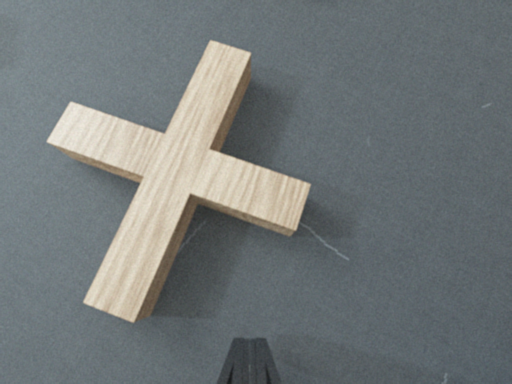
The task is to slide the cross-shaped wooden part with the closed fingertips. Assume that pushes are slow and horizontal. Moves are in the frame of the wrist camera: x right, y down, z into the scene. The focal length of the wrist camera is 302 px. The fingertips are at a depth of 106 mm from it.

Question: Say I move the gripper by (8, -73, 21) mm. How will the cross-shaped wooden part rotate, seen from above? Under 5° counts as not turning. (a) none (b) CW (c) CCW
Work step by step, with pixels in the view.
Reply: The push goes from (249, 348) to (269, 148).
In the view, it goes mostly up.
The center of mass is at (182, 170).
The push's line passes right of the center of mass.
Pushing up, right of the center of mass, turns it counterclockwise.
Answer: c
